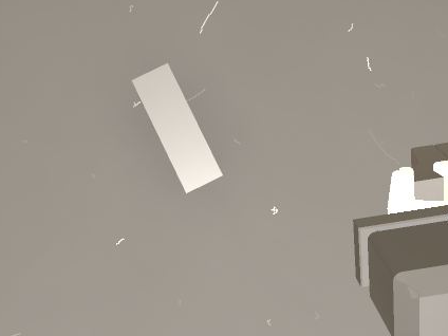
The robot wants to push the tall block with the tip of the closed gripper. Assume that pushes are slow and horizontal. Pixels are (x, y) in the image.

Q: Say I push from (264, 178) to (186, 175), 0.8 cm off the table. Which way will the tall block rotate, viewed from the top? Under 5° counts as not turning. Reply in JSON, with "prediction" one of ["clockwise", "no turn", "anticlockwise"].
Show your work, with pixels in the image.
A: In the image, it goes mostly left.
The center of mass is at (177, 130).
The push's line passes below the center of mass.
Pushing left, below the center of mass, turns it clockwise.
Answer: {"prediction": "clockwise"}
